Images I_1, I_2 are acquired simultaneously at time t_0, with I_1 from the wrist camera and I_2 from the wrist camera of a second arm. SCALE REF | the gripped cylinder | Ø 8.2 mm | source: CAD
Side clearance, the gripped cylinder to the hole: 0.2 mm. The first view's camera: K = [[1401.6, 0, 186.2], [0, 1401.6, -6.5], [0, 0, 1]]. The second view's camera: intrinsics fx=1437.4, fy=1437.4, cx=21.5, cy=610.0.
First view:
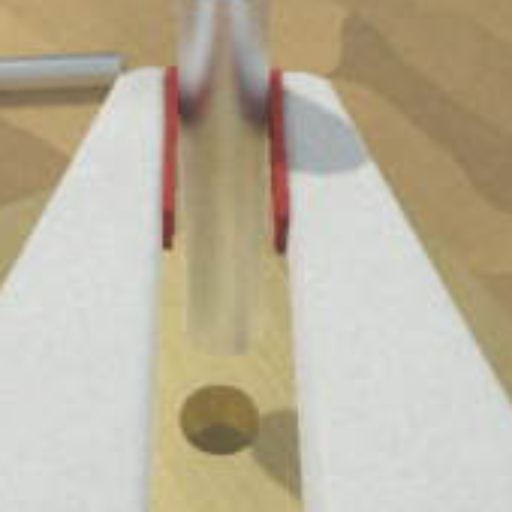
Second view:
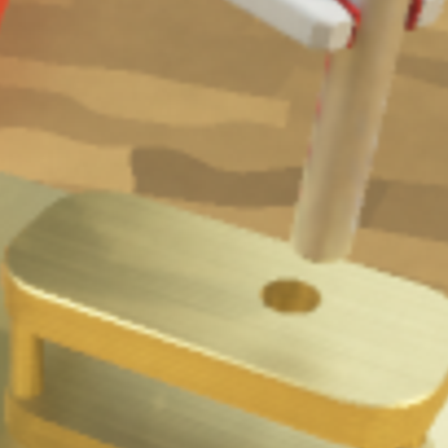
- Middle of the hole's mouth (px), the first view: [219, 419]
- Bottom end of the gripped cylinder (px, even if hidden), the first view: [223, 329]
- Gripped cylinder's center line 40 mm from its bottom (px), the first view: [223, 45]
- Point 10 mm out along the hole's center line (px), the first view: [223, 364]
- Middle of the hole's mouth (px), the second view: [291, 296]
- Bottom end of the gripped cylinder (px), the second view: [319, 249]
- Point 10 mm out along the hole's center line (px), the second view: [300, 235]
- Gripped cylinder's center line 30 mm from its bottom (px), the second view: [366, 33]
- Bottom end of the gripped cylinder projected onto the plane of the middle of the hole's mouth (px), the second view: [308, 312]
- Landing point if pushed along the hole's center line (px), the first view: [219, 385]
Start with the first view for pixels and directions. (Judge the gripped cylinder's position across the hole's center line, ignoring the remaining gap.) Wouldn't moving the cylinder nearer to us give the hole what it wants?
Yes
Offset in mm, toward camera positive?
-4.2 mm
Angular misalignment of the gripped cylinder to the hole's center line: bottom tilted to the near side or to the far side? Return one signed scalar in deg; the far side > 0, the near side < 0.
-1
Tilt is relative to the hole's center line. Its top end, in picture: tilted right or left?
left
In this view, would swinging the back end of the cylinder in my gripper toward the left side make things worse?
Yes
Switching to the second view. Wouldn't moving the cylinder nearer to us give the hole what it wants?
No
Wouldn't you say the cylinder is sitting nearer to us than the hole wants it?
Yes
